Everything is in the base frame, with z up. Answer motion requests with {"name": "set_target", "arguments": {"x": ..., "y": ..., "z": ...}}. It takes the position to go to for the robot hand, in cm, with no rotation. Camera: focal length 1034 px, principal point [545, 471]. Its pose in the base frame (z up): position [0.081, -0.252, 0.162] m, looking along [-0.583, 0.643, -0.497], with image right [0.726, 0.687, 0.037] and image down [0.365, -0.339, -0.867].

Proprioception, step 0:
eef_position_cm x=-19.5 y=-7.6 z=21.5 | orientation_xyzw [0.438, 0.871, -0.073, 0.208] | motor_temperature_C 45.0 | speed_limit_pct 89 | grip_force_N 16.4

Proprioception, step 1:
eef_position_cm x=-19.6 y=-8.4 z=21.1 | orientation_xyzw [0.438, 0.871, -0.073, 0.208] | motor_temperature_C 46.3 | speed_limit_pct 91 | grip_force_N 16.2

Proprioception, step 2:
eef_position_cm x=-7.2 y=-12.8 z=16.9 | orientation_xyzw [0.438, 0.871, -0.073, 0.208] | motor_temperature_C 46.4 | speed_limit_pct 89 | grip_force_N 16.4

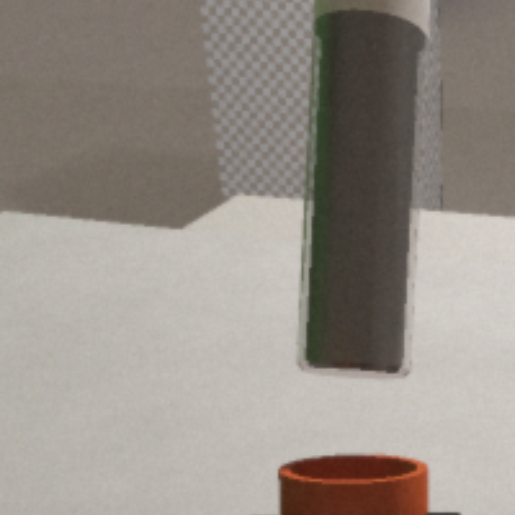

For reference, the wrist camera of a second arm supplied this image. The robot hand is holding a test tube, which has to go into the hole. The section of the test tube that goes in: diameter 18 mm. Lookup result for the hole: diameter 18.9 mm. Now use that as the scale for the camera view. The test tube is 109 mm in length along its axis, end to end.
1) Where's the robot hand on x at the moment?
-7.2
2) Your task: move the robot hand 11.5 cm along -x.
{"name": "set_target", "arguments": {"x": -18.7, "y": -12.8, "z": 16.9}}
